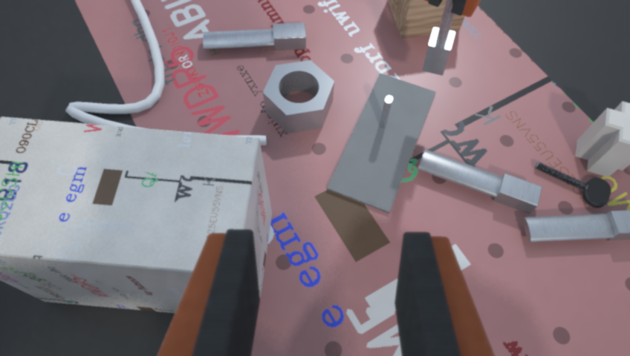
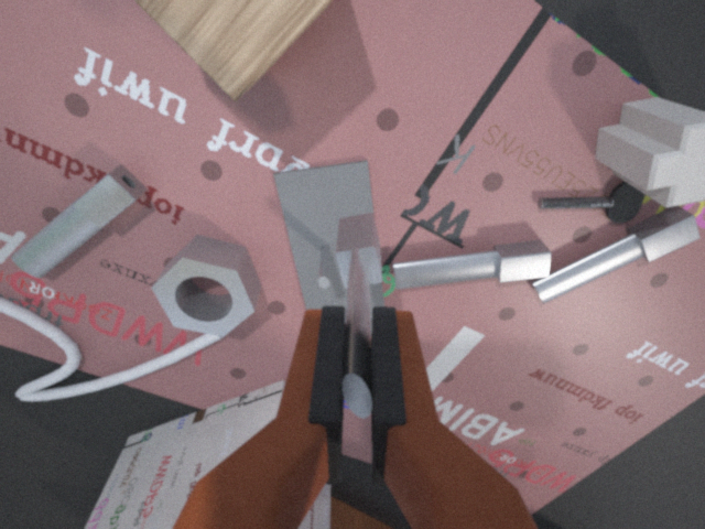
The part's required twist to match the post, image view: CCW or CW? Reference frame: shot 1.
CW

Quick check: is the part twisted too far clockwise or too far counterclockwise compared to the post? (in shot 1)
counterclockwise

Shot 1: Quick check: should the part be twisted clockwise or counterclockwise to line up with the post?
clockwise

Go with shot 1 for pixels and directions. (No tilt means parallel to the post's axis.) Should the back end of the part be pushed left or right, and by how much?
Right, 2.8°

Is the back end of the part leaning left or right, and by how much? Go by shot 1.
Left, 2.8°

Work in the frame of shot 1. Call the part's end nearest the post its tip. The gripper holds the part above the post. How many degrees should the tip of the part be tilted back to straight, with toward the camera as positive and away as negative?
+1.8°

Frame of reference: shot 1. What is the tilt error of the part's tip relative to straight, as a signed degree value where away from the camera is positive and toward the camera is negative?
+1.8°

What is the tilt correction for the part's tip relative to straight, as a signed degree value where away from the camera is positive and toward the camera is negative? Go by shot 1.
-1.8°

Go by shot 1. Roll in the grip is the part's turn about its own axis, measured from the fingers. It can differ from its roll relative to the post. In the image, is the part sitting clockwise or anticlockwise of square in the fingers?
anticlockwise

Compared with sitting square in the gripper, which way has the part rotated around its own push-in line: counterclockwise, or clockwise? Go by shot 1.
It has rotated counterclockwise, by 12.4 degrees.

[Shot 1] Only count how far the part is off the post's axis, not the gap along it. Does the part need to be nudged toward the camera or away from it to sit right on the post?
Toward it

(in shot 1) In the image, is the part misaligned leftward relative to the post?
No

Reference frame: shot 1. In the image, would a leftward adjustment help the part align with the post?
Yes

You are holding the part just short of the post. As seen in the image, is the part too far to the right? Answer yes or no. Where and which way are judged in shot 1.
Yes
